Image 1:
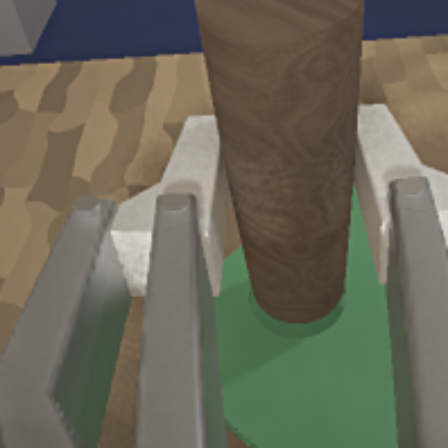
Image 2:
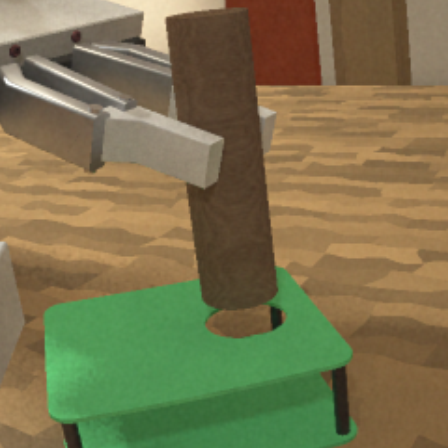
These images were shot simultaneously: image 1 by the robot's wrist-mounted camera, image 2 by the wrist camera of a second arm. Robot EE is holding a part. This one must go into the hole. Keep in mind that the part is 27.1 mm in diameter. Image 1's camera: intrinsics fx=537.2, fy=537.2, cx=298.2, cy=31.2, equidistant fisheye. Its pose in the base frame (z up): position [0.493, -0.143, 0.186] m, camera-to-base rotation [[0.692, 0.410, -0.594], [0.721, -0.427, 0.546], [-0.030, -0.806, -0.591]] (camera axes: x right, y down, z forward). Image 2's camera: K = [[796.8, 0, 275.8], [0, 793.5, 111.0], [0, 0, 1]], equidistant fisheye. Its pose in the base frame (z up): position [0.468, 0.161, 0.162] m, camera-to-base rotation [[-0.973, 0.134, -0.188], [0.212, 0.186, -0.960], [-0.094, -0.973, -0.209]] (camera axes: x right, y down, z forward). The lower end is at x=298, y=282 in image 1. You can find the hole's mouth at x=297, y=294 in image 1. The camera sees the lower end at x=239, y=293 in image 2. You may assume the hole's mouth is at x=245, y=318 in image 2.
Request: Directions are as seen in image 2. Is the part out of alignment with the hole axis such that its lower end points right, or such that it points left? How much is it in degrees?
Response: 0°

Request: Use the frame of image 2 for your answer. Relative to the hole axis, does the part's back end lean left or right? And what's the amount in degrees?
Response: 0°
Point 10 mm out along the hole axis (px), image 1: x=296, y=280
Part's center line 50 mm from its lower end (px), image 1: x=291, y=179
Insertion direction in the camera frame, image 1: [0.03, 0.81, 0.59]
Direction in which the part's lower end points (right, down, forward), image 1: [0.03, 0.80, 0.60]
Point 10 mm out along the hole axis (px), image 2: x=242, y=293
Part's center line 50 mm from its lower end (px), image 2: x=223, y=158
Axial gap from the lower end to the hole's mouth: 10.3 mm
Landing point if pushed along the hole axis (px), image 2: x=243, y=318
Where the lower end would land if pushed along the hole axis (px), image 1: x=299, y=297

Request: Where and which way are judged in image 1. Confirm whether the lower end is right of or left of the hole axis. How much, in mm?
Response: Right, 0.5 mm
